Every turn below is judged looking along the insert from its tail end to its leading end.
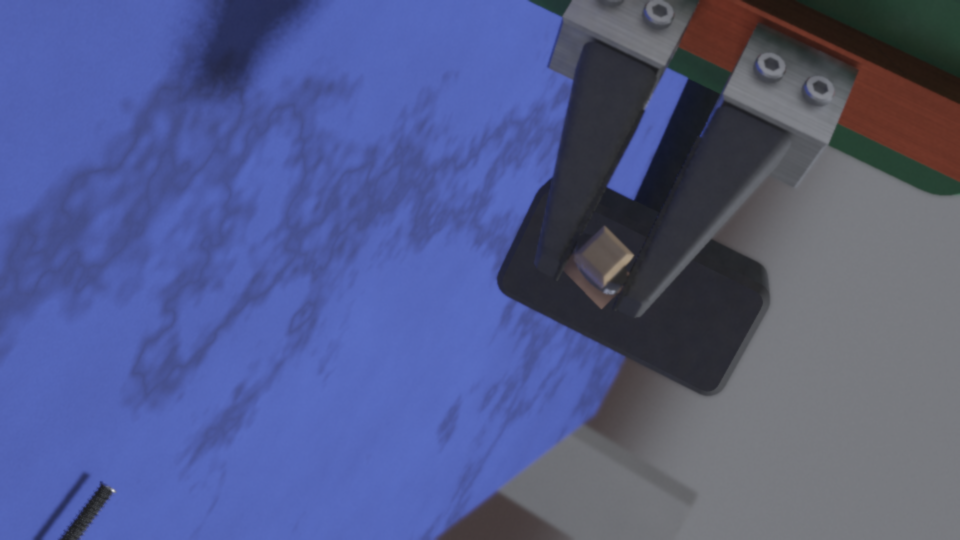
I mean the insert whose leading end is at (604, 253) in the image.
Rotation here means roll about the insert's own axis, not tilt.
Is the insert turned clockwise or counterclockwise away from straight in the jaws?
counterclockwise
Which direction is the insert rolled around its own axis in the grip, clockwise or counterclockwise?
counterclockwise
